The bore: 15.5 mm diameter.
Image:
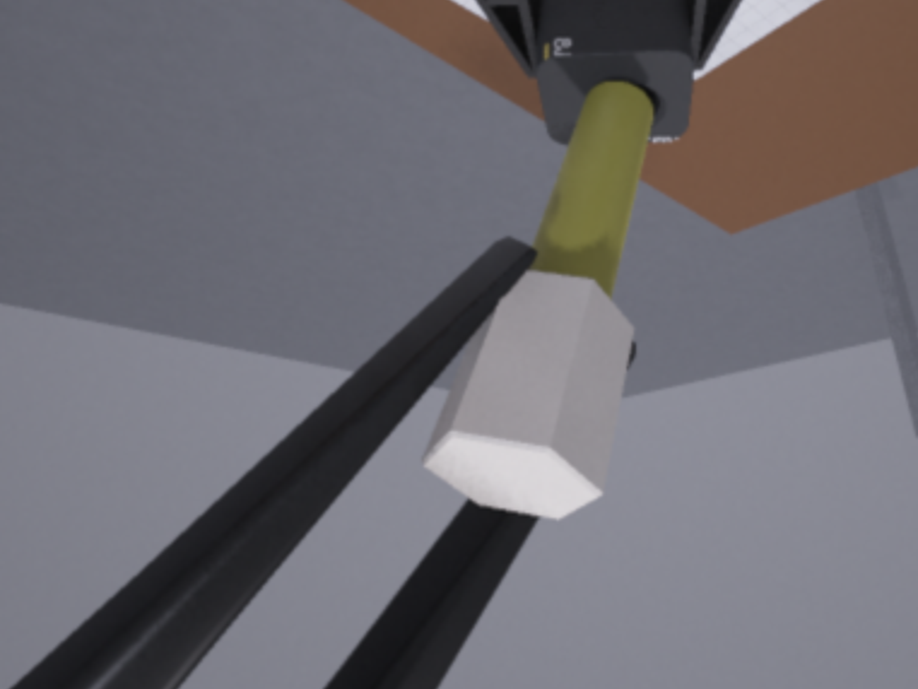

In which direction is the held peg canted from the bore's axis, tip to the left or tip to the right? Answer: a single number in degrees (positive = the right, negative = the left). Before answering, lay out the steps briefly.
Tip at (619, 107)
50 mm back along its center line: (565, 289)
If it were straight, that would be at (629, 332)
The difference has a component of 58.6 px to the left
At about 5.97 px/mm, that's 58.6 / 5.97 = 9.8 mm
Its rear end leans asin(9.8 / 50) = 11° that way, so its tip points to the right
Answer: 11

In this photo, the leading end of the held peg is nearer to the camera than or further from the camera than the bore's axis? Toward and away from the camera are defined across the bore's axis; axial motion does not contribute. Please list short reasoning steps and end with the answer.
Tip at (619, 107), bore at (626, 110)
Gap along the axis ≈ 4.3 mm
Pushed straight in, it lands at (618, 92)
Its miss has a component of 18.1 px nearer to the camera
Scale that way ≈ 2.9 px/mm
Offset = 18.1 / 2.9 = 6.2 mm
Answer: Nearer

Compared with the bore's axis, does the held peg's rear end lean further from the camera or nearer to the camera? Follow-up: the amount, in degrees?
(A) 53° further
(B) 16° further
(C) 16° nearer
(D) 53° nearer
C

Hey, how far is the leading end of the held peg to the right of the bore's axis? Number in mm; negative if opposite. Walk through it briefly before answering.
Tip at (619, 107), bore at (626, 110)
Gap along the axis ≈ 4.3 mm
Pushed straight in, it lands at (618, 92)
Its miss has a component of 6.7 px to the left
Scale that way ≈ 4.5 px/mm
Offset = 6.7 / 4.5 = 1.5 mm
Answer: -1.5

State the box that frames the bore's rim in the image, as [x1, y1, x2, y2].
[592, 87, 660, 130]

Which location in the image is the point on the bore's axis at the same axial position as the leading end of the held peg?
(627, 125)

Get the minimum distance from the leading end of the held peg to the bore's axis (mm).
6.4 mm
